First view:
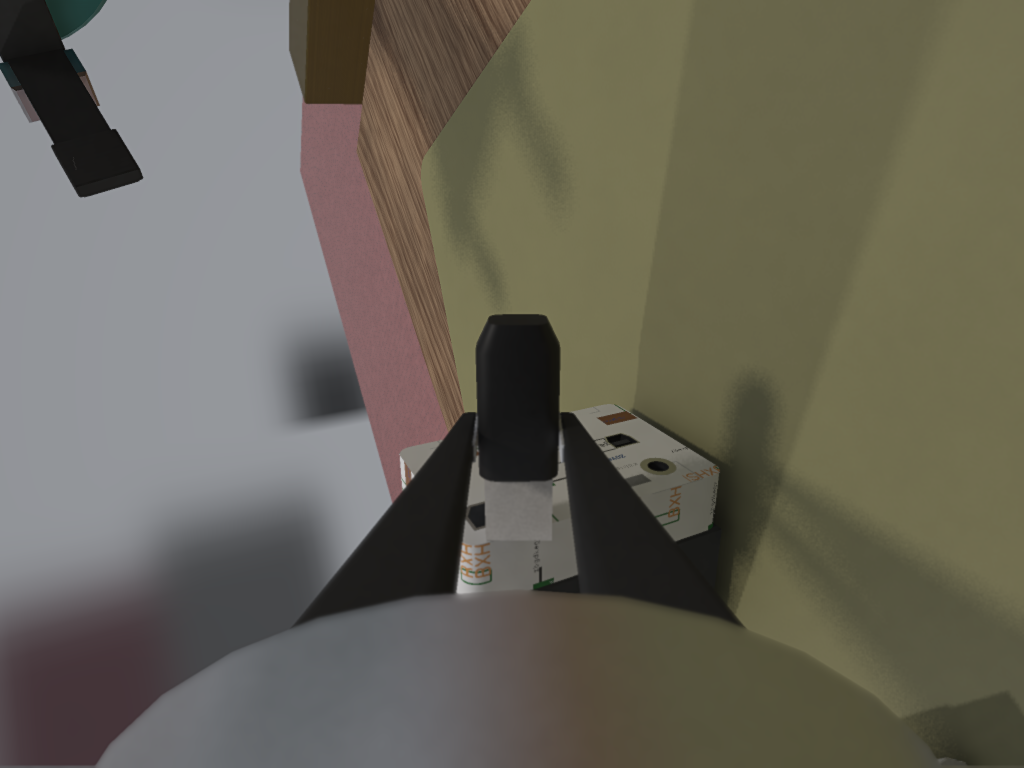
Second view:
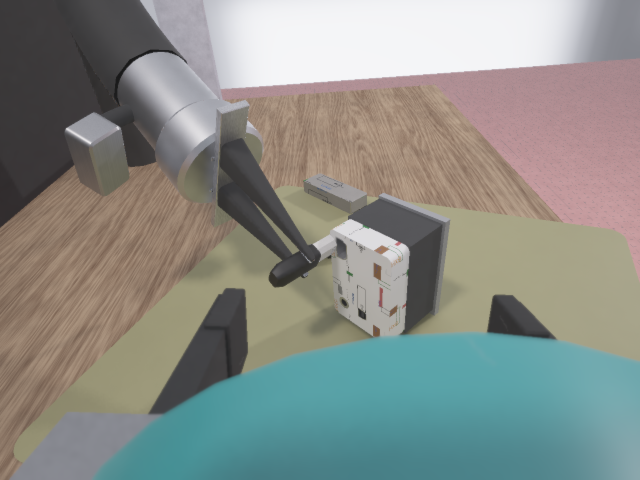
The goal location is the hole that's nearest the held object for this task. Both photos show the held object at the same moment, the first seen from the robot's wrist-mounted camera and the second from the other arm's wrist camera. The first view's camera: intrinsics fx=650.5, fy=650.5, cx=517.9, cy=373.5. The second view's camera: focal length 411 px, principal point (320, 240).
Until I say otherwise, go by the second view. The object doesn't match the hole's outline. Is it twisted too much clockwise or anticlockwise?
clockwise
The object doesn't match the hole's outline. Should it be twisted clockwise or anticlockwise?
anticlockwise
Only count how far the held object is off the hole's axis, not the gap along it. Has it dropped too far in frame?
No
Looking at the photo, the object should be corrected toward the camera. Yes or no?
Yes
